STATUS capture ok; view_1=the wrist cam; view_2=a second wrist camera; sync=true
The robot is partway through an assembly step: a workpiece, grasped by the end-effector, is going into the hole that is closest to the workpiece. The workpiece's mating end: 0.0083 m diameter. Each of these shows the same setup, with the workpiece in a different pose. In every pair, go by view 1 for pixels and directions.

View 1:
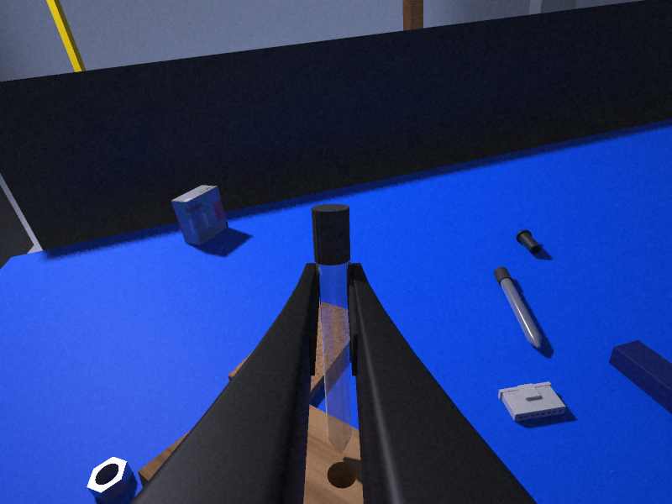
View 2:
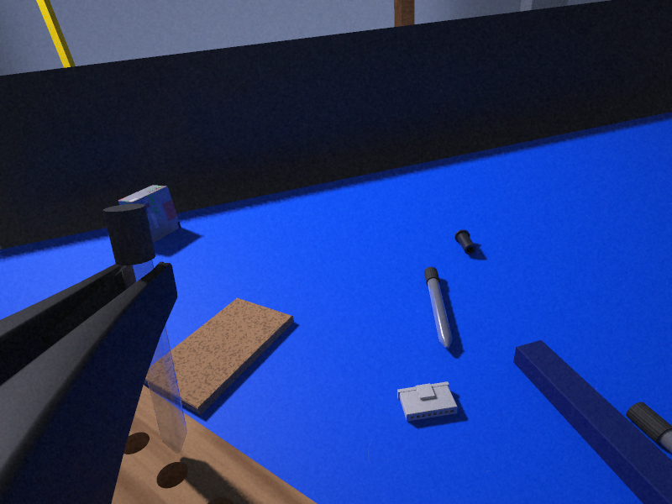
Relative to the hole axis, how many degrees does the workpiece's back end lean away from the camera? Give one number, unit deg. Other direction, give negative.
3.2
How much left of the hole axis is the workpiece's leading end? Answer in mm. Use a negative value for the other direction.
0.5
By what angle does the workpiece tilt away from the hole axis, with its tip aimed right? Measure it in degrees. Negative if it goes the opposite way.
1.2
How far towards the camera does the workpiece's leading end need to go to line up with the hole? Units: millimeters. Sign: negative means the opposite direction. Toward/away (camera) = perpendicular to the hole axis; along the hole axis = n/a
7.2
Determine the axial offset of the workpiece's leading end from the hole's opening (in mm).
2.2 mm

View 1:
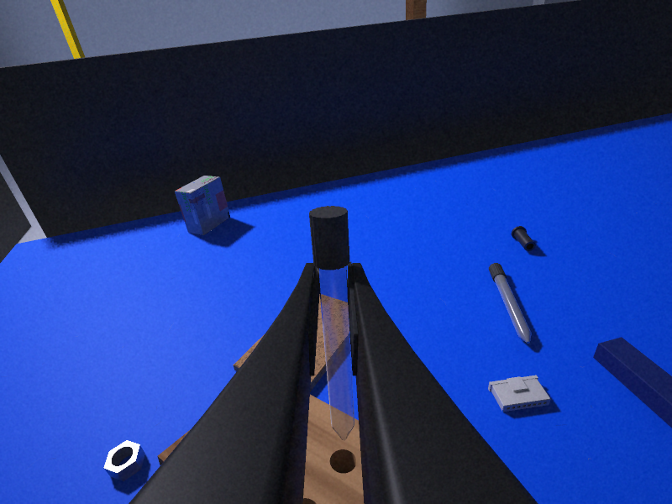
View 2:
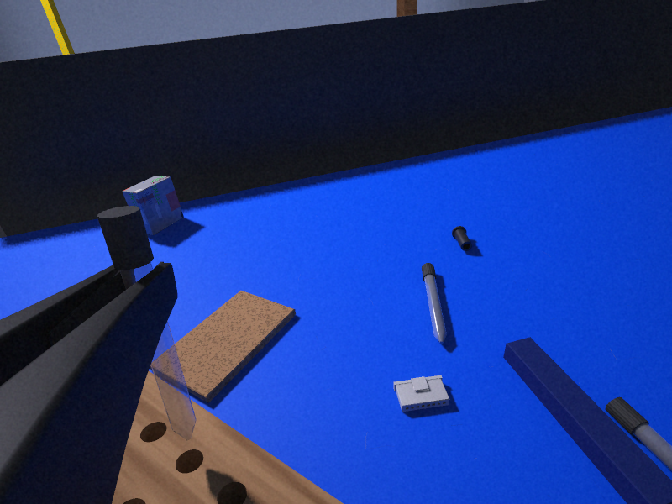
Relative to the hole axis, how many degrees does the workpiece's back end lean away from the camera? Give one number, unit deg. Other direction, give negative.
-0.2
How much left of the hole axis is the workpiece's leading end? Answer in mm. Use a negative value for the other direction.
-0.1
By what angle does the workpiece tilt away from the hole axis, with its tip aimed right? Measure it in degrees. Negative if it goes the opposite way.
3.5
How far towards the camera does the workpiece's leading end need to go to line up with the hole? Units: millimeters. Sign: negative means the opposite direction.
2.3
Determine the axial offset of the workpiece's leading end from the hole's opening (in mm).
9.1 mm

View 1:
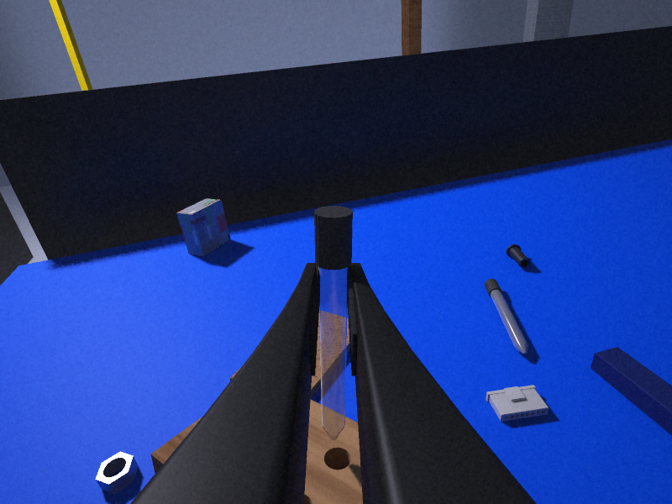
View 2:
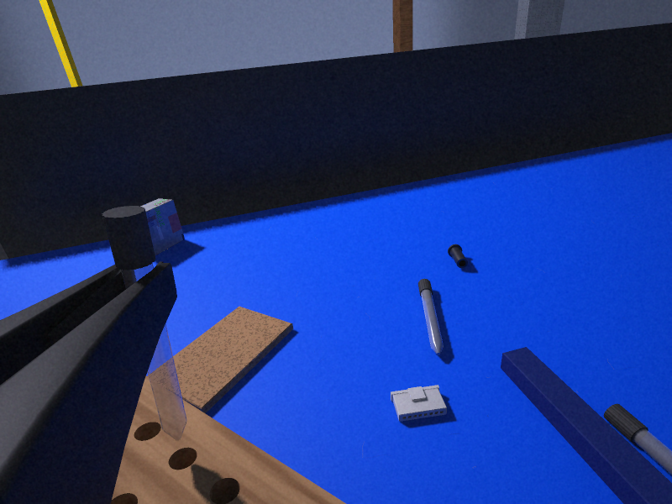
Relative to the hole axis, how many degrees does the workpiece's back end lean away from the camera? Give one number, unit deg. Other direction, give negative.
-4.8
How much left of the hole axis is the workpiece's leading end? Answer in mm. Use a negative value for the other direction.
1.5
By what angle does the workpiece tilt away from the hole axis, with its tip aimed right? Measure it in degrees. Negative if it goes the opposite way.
-0.2
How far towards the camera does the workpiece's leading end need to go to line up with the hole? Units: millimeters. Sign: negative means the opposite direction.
1.9
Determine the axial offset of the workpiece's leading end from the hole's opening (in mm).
7.4 mm

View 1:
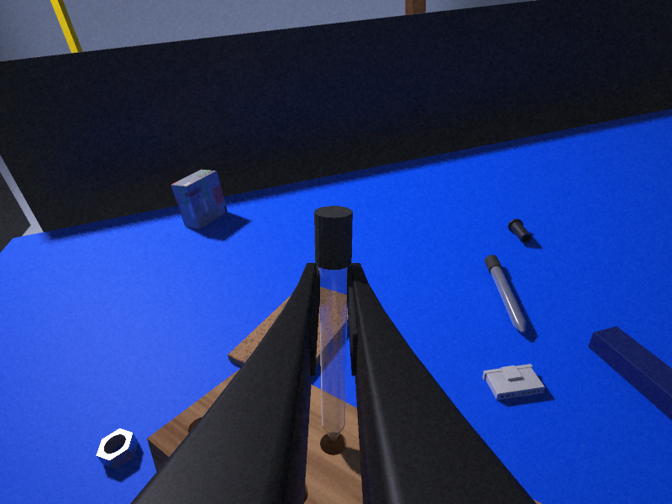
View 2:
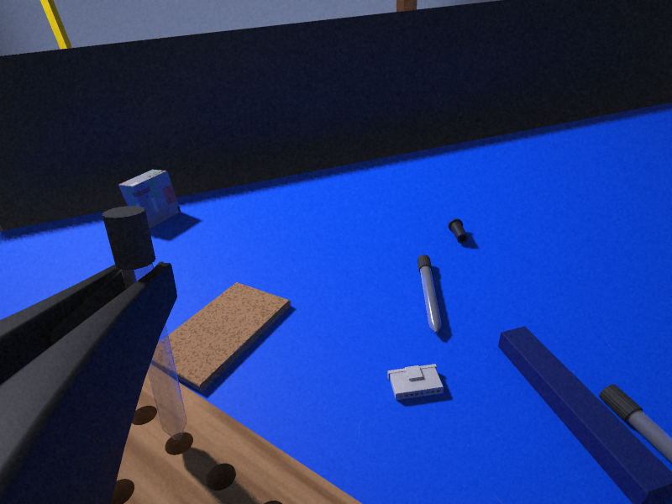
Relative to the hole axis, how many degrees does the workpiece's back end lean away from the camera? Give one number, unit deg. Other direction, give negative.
0.0
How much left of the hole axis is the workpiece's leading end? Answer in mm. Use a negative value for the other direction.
0.0
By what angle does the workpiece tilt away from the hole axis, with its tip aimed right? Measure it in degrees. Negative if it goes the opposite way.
0.0
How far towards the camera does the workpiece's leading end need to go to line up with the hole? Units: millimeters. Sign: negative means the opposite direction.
0.0
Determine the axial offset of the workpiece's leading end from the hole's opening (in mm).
2.5 mm
